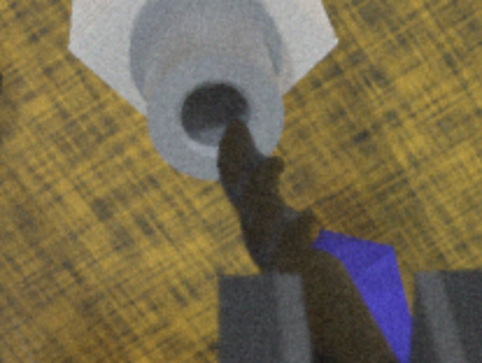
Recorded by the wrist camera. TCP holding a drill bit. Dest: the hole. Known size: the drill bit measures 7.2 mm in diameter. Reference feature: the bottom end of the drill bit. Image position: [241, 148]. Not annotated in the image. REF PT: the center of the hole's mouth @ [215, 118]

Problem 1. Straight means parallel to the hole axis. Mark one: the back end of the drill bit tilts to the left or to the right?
right

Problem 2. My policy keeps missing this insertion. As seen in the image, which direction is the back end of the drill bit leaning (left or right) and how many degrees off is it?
Right, 4.2 degrees

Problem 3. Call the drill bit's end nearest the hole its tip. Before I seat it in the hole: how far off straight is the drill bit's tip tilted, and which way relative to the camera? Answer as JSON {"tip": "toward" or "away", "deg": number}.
{"tip": "away", "deg": 8.5}

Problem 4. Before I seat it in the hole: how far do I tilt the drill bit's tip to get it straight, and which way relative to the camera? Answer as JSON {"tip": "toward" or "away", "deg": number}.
{"tip": "toward", "deg": 8.5}
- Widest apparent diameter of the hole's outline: 70 px
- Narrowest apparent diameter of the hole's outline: 63 px
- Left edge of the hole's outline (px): [181, 124]
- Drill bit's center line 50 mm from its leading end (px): [325, 325]
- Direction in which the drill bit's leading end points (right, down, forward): [-0.08, -0.19, 0.98]
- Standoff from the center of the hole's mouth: 8.3 mm
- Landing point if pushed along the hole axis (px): [235, 118]
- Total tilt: 9.5°
